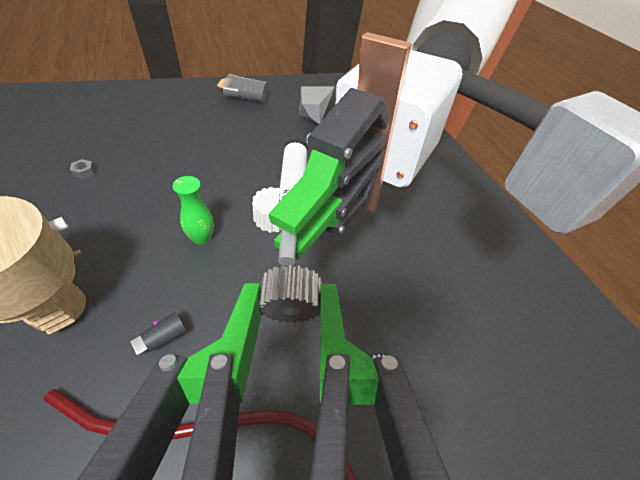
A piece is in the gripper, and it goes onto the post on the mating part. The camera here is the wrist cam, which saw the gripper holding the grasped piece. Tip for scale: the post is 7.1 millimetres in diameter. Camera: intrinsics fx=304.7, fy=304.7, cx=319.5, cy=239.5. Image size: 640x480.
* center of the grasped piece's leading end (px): (291, 280)
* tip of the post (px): (286, 261)
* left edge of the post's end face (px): (278, 260)
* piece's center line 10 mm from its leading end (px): (290, 302)
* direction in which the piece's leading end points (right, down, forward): [0.01, -0.81, 0.59]
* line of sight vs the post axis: 58.1°
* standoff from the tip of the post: 8 mm
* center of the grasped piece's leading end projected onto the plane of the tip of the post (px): (292, 264)
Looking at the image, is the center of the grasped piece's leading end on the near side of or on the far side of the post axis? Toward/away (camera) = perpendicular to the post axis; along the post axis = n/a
far side
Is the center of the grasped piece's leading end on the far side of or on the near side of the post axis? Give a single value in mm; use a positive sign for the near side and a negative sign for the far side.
-2
